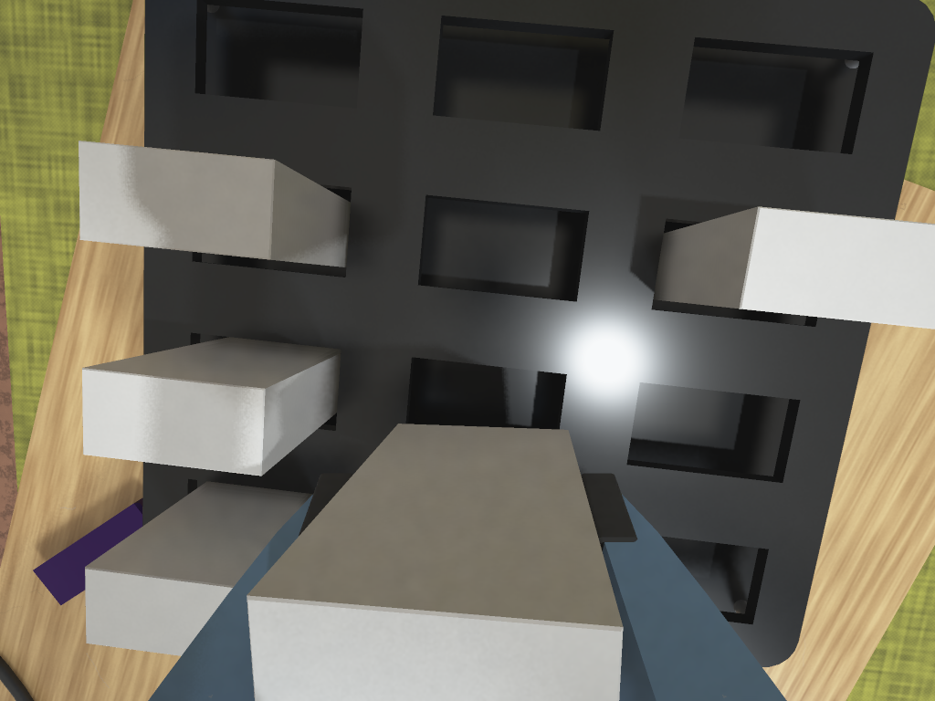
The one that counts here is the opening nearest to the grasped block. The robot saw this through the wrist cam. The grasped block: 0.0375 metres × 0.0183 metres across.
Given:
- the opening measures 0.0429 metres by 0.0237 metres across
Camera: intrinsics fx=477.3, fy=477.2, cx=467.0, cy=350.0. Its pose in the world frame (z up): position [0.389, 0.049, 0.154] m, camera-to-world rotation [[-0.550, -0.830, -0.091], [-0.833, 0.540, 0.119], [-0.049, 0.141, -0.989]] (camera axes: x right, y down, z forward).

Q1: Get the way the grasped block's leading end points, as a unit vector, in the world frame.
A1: [-0.03, -0.06, -1.00]
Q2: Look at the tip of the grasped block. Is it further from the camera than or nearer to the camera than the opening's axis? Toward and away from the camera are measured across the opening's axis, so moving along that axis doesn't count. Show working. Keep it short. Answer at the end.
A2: Leading end at (481, 465), opening at (484, 407)
Gap along the axis ≈ 27.5 mm
Pushed straight in, it lands at (483, 428)
Its miss has a component of 21.3 px further from the camera
Scale that way ≈ 3.47 px/mm
Offset = 21.3 / 3.47 = 6.1 mm
So: further
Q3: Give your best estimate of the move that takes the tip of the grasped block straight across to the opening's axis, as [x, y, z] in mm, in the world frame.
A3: [5.0, -3.5, 0.0]
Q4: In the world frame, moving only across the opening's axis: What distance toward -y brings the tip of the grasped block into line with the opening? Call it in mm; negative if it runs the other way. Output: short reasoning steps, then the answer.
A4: Move to the right ≈ -0.1 mm, along [-0.59, -0.81, 0.00]
Move further from the camera ≈ -6.1 mm, along [-0.81, 0.59, 0.00]
y: -0.1 × -0.81 + -6.1 × 0.59 = -3.5 mm
So: 3.5
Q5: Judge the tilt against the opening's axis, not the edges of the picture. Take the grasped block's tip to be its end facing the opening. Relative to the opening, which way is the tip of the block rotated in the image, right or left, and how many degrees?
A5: Right, 4 degrees
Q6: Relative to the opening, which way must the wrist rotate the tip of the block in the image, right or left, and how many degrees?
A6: Left, 4 degrees
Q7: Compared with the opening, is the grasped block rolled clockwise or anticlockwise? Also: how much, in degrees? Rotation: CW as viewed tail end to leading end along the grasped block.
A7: 6° anticlockwise
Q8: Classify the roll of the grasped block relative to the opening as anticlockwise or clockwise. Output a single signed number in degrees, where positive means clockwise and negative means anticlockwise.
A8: -6
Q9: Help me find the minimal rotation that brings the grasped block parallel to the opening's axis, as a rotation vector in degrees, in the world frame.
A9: [4, -2, 0]
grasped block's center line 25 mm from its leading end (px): (468, 521)
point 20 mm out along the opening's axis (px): (483, 429)
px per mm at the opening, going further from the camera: 3.5
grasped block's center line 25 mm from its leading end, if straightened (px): (478, 521)
